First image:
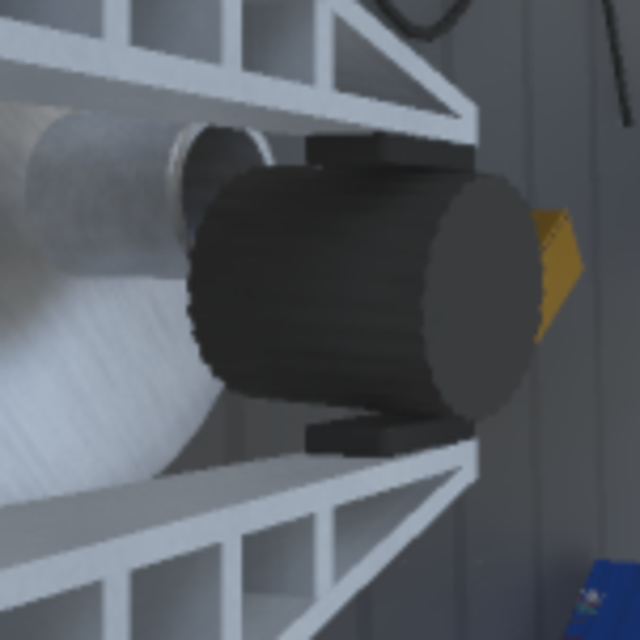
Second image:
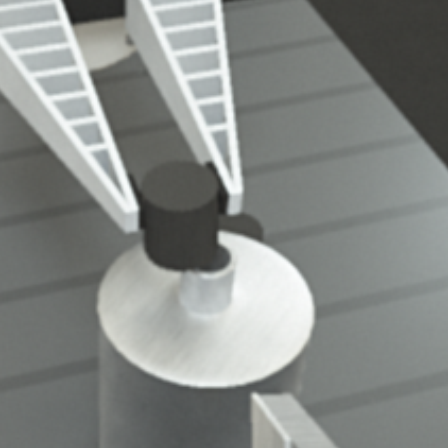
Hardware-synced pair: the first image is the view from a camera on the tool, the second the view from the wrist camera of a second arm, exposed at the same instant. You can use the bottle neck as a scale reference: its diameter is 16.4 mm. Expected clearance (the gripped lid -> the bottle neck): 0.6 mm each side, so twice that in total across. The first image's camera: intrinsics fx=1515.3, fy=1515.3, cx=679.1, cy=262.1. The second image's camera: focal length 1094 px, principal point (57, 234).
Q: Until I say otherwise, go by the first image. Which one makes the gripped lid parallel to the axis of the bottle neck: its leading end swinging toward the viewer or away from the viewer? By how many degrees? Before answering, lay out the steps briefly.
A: If it were straight, the gripped lid would be seen about 54° from end-on
It's seen about 53° from end-on
Its back end leans 54 - 53 = 1° toward the viewer, so its leading end points away from the viewer
Answer: Toward, 1 deg
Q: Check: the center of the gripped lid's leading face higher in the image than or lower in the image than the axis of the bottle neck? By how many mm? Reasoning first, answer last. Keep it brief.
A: Leading end at (264, 281), bottle neck at (227, 192)
Gap along the axis ≈ 5.1 mm
Pushed straight on, it lands at (218, 280)
Its miss has a component of 88.7 px toward the bottom of the picture
Scale that way ≈ 10.63 px/mm
Offset = 88.7 / 10.63 = 8.3 mm
Answer: Lower, 8.3 mm
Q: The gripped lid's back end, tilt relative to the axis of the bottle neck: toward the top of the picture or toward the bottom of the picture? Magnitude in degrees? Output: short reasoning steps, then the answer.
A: Leading end at (264, 281)
20 mm back along its center line: (453, 294)
If it were straight, that would be at (455, 282)
The difference has a component of 12.7 px toward the bottom of the picture
At about 11.4 px/mm, that's 12.7 / 11.4 = 1.1 mm
Its back end leans asin(1.1 / 20) = 3° that way, so its leading end points toward the top of the picture
Answer: Down, 3 deg
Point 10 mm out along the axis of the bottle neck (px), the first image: (317, 190)
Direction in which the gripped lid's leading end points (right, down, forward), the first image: [-0.93, -0.06, 0.37]
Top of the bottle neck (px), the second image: (208, 256)
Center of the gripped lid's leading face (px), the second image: (180, 246)
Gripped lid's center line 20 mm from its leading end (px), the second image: (179, 194)
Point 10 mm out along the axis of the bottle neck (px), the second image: (210, 231)
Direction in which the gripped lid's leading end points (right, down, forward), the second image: [0.09, 0.73, 0.68]
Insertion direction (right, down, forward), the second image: [0.03, 0.73, 0.69]
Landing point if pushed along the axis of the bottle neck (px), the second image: (180, 258)
